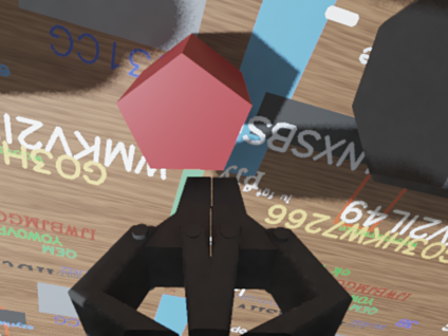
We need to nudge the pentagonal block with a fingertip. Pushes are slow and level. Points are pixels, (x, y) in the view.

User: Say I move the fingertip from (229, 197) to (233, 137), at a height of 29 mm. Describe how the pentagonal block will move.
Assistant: It slides, and turns counterclockwise by about 25° (seen from above).
